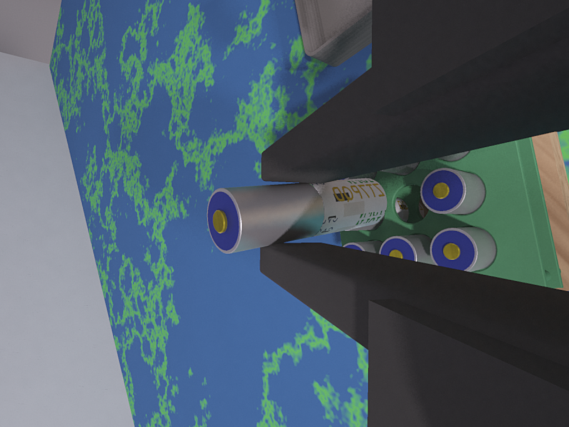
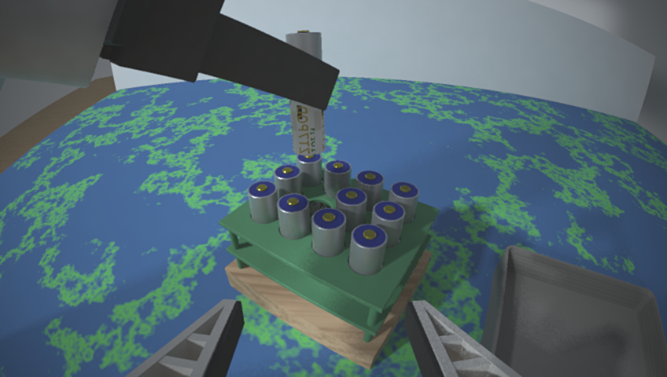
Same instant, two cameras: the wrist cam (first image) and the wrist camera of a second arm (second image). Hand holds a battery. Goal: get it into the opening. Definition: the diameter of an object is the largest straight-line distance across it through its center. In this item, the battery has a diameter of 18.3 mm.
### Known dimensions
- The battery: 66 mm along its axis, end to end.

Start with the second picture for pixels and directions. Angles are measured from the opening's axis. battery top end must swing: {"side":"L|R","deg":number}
{"side":"R","deg":2}

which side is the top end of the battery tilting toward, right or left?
left

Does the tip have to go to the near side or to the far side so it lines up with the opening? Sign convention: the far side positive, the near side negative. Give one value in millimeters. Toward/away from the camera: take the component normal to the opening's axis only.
+3.6

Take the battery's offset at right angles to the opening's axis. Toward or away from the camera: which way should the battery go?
Away from the camera

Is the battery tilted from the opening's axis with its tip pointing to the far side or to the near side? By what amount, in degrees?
7 deg to the near side

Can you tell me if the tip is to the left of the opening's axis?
Yes

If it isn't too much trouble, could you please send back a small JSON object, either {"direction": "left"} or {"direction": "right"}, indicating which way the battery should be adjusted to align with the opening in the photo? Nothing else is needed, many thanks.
{"direction": "right"}
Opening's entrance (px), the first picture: (410, 203)
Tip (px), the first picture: (367, 201)
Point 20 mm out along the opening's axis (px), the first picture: (388, 202)
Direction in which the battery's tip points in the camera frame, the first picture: [0.76, -0.10, 0.64]
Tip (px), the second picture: (309, 149)
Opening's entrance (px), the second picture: (317, 207)
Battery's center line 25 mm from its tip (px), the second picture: (306, 106)
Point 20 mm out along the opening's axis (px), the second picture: (317, 182)
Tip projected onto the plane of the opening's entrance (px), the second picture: (310, 211)
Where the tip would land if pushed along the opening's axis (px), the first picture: (421, 204)
